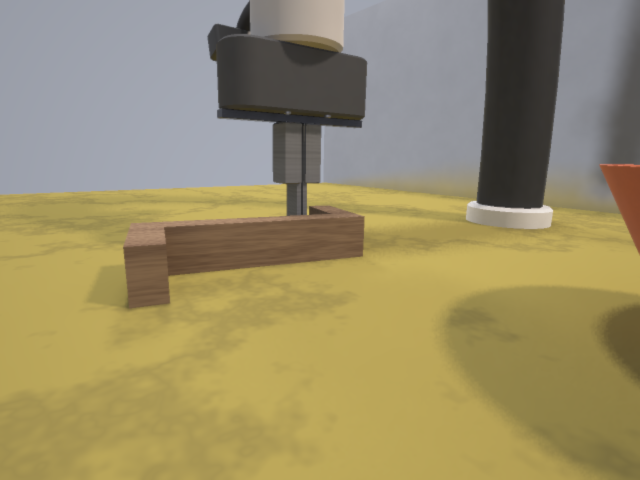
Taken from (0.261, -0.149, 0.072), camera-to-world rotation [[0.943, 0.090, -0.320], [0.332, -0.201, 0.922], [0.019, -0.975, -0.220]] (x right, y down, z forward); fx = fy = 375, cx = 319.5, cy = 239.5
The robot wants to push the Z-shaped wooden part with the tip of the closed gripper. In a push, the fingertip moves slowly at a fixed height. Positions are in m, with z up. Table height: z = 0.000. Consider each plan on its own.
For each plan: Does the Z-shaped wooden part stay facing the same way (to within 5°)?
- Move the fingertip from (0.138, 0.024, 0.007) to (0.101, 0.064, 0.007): No
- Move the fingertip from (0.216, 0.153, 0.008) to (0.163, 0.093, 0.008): Yes
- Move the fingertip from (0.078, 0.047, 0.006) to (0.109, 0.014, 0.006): No
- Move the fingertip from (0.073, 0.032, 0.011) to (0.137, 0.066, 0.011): No
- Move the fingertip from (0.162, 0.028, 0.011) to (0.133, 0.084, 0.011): Yes
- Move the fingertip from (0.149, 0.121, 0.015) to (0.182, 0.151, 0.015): No
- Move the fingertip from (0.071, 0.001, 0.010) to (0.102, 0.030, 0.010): Yes
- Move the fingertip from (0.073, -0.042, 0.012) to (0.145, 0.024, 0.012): No
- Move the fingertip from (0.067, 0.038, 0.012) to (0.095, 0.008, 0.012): No
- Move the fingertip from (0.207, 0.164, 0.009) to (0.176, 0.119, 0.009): Yes
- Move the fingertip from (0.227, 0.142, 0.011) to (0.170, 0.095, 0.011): Yes
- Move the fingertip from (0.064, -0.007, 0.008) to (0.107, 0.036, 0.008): Yes
